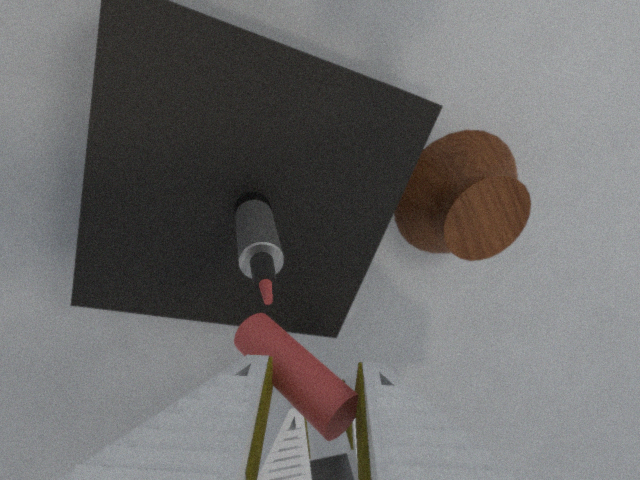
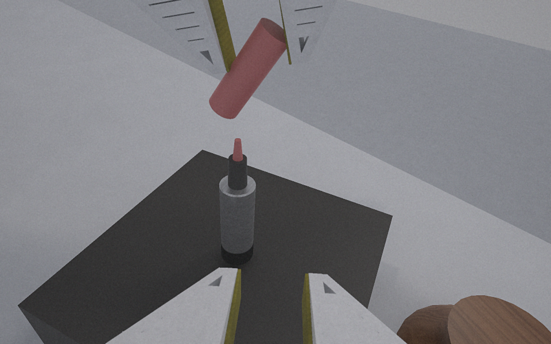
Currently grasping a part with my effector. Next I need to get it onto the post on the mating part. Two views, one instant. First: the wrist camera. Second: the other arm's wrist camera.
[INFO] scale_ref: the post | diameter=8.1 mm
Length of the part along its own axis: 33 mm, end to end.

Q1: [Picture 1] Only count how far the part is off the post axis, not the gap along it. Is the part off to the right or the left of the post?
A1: It's off to the left.

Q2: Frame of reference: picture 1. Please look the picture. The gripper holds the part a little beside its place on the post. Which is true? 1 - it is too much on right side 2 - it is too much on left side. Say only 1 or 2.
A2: 2

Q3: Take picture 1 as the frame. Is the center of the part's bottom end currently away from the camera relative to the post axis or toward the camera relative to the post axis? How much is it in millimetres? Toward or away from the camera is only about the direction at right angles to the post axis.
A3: toward, 0.8 mm

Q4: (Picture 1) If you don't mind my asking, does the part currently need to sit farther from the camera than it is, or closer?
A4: farther

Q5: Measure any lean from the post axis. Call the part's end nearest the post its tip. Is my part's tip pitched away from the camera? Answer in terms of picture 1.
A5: No.

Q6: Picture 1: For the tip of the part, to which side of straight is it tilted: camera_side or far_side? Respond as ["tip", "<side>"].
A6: ["tip", "camera_side"]
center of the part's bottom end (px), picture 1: (251, 331)
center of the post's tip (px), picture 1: (268, 301)
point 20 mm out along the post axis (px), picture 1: (276, 350)
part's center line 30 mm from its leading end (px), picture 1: (332, 407)
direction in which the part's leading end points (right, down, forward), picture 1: [-0.68, -0.41, 0.61]
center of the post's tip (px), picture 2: (237, 139)
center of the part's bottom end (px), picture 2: (222, 107)
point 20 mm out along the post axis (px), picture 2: (238, 90)
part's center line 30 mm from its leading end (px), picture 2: (269, 39)
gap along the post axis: 12.4 mm
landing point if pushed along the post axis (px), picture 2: (223, 137)
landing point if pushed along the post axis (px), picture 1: (248, 302)

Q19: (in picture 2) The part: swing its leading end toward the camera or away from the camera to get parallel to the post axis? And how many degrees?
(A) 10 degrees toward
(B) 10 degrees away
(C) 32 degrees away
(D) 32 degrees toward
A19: A

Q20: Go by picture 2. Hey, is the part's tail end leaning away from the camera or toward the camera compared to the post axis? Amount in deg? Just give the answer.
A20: toward, 10 degrees
